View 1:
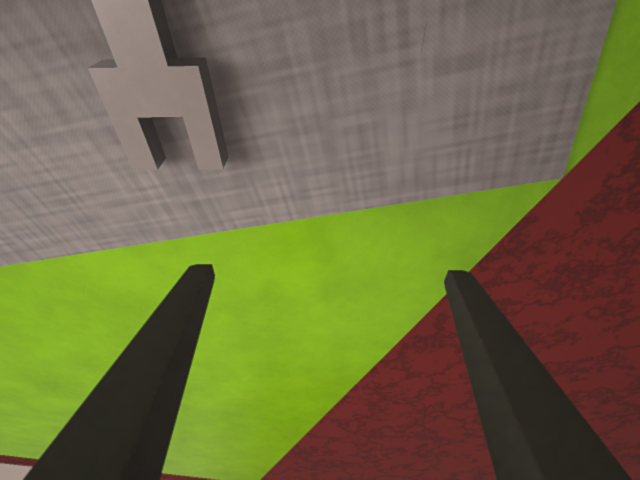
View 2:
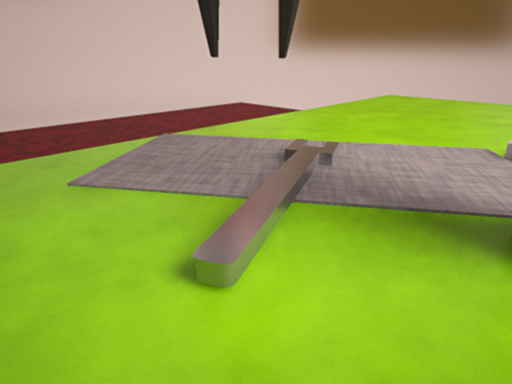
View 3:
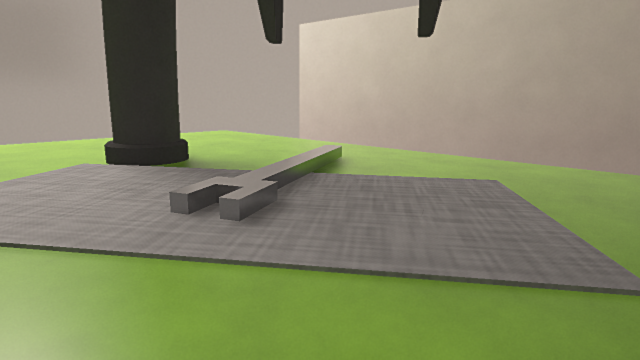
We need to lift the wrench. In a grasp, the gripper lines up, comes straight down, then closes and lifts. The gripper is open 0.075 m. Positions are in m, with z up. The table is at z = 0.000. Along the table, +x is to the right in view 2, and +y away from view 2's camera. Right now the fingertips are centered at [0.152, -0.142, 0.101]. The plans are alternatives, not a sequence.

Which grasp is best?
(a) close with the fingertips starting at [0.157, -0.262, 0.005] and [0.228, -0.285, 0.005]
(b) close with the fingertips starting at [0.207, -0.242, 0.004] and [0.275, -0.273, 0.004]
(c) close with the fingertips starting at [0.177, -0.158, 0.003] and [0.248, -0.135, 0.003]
(a)

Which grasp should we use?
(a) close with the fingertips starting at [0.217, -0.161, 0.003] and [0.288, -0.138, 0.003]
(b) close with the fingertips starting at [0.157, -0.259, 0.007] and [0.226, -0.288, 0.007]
(b)
